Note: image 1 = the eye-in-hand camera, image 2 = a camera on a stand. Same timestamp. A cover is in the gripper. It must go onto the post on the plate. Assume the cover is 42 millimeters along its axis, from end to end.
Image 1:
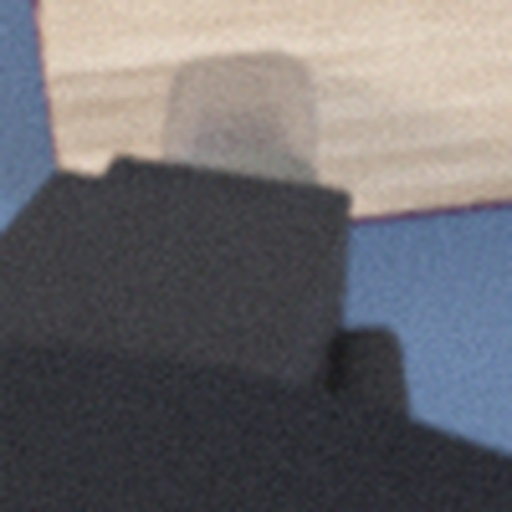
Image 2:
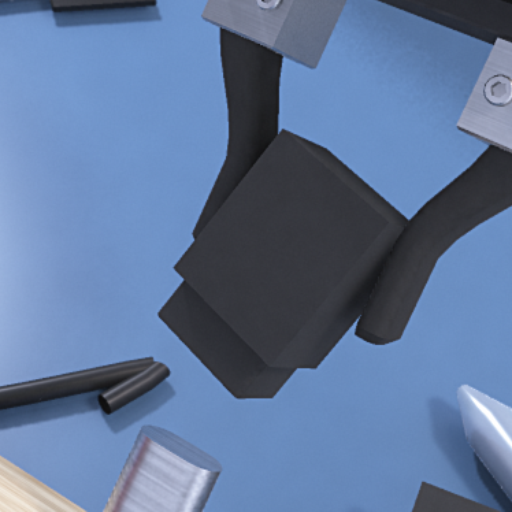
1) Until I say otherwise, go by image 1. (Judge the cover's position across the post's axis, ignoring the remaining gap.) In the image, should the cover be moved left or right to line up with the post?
Right
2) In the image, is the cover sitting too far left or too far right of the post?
Left
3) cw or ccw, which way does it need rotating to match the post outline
ccw
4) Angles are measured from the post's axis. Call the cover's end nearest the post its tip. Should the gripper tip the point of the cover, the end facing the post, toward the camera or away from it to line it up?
Away from it
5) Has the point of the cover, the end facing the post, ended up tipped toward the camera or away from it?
Toward the camera
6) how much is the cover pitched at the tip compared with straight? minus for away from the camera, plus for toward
+1.7°
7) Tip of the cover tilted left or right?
Right
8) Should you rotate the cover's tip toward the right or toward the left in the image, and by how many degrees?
Toward the left, 14.5°
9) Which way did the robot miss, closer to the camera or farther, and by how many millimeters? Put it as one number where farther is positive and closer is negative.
-5.0 mm
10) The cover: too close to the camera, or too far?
Too close
